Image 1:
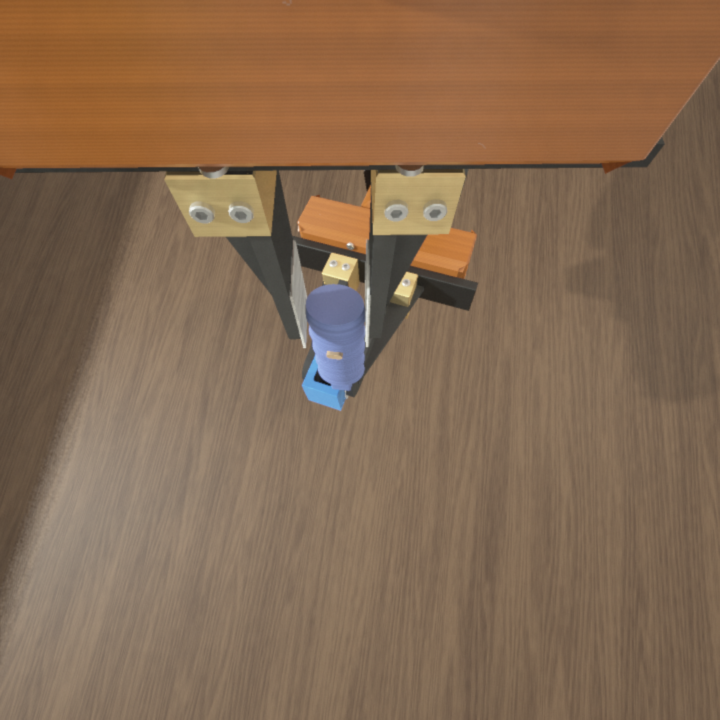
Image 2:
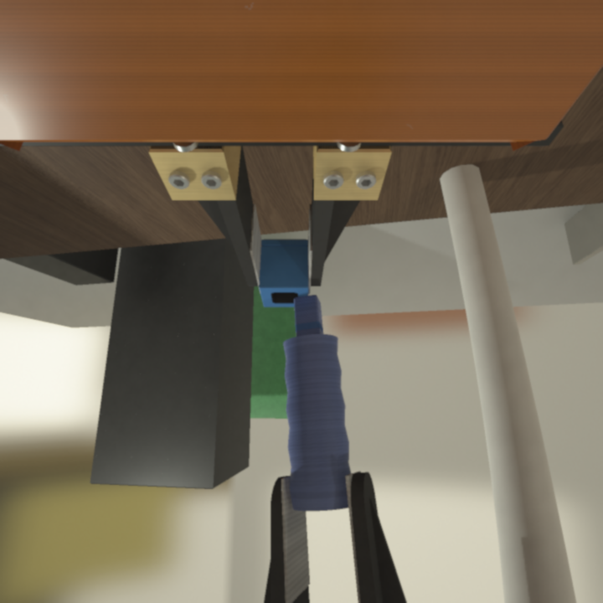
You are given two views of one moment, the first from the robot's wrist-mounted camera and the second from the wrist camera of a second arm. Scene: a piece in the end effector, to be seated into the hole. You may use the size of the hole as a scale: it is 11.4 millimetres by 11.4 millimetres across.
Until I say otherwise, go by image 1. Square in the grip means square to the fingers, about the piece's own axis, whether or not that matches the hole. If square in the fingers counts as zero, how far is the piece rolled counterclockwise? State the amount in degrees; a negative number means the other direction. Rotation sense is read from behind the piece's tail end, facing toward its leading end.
-7.2

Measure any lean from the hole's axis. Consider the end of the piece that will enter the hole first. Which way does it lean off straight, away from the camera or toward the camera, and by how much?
Away from the camera, 2.3°

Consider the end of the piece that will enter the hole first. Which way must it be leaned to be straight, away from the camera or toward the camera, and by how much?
Toward the camera, 2.3°

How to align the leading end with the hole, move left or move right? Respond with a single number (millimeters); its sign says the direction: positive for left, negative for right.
7.2

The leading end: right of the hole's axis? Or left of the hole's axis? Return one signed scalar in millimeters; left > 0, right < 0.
-7.2

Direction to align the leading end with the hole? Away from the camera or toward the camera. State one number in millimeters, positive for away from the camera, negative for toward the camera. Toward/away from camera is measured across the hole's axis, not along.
6.6

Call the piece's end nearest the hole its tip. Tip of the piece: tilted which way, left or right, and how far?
2.7° to the left

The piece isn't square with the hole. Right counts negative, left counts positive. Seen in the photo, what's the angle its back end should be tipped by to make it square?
2.7°

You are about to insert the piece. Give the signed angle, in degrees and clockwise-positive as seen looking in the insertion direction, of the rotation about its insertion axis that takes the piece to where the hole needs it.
+13.5°

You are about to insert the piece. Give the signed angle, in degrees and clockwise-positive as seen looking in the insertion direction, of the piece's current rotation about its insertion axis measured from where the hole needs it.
-13.5°
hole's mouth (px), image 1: (326, 374)
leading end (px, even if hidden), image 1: (342, 381)
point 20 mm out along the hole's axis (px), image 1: (321, 358)
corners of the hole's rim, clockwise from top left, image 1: (320, 362), (340, 368), (332, 387), (312, 380)
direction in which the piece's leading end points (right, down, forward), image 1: [0.00, 0.40, 0.92]
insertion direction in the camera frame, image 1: [0.05, 0.43, 0.90]
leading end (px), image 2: (307, 300)
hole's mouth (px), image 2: (284, 298)
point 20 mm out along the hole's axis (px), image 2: (283, 343)
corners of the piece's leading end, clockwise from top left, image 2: (294, 297), (316, 294), (320, 302), (299, 306)
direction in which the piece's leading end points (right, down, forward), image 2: [-0.06, -0.91, 0.40]
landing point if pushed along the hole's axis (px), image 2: (307, 299)
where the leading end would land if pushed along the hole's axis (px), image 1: (342, 381)
